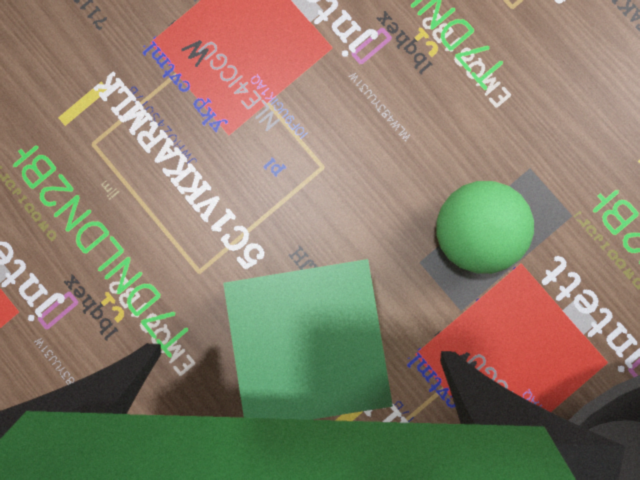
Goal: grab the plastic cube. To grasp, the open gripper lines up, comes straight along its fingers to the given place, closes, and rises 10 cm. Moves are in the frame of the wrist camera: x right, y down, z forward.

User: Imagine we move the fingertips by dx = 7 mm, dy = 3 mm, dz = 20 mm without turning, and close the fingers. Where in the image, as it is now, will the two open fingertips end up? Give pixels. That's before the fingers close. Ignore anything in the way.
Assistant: (197, 343) and (447, 350)

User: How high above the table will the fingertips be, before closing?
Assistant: 40 mm

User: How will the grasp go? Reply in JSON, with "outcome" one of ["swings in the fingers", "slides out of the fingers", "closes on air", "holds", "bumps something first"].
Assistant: {"outcome": "holds"}

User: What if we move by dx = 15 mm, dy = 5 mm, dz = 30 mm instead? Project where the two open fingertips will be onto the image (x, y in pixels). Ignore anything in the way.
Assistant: (223, 344) and (460, 350)

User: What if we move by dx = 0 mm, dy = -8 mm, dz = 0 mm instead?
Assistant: (161, 322) and (440, 329)
